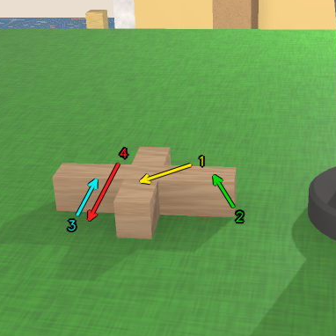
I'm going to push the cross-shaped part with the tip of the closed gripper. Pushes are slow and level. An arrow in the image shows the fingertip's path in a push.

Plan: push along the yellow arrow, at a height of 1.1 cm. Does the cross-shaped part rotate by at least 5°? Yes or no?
Yes
